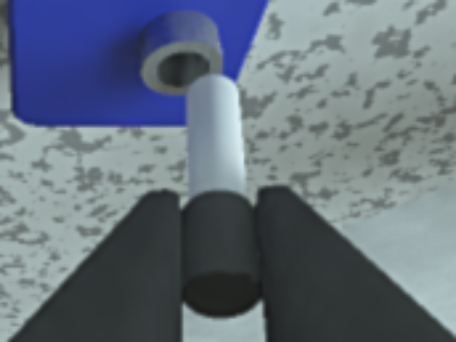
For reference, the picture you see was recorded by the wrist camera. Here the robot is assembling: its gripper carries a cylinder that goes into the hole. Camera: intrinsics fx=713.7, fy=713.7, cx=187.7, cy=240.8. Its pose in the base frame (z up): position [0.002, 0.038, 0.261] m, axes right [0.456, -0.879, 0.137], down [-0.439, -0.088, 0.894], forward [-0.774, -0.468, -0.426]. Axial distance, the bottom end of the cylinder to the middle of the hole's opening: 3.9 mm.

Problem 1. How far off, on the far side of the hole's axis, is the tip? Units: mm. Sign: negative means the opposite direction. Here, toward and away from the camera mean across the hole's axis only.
5.3

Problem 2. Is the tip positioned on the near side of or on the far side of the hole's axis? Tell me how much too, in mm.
5.3 mm to the far side

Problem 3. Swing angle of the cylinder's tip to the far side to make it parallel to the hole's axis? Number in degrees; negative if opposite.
-17

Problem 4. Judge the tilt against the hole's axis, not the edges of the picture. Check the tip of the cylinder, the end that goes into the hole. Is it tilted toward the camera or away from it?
Away from it

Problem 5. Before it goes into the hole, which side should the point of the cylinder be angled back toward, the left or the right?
It should be angled back toward the left.

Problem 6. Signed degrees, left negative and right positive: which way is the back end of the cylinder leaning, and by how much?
-5°

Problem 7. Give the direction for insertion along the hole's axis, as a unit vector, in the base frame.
[0.00, 0.00, -1.00]

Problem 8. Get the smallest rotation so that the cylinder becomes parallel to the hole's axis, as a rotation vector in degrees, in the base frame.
[14, -11, 0]

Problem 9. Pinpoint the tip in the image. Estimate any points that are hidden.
(212, 94)

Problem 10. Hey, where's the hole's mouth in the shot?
(182, 69)

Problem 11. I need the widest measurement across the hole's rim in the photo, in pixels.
55

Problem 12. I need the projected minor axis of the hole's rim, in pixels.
35

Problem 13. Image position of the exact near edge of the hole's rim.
(179, 51)

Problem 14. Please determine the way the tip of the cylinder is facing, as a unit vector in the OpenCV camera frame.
[-0.01, -0.75, 0.66]

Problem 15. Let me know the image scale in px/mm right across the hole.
4.6

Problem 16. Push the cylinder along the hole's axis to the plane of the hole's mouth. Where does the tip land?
(209, 80)
